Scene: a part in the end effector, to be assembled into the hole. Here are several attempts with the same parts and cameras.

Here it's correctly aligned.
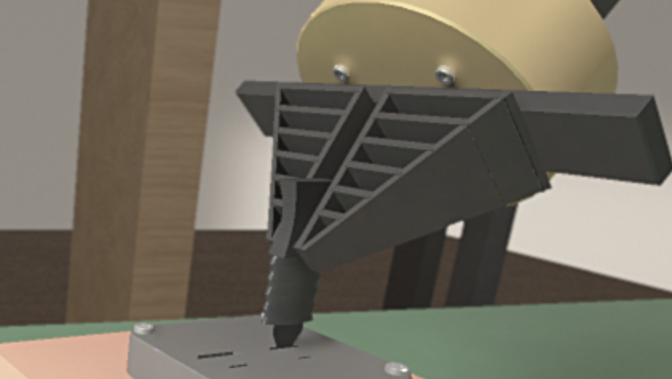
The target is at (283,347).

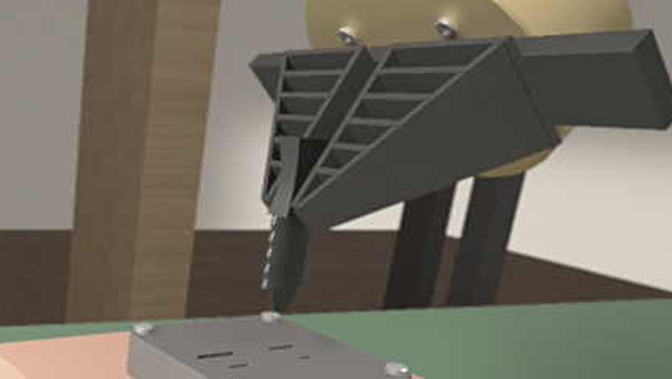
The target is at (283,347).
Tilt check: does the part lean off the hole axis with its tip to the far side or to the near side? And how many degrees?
Near side, 2°

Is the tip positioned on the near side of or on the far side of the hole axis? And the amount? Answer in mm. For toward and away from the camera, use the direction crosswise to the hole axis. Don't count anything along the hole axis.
Near side, 3 mm

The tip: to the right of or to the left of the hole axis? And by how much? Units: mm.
Left, 3 mm

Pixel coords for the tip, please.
(278,311)

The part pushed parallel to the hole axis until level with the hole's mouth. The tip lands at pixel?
(273,348)
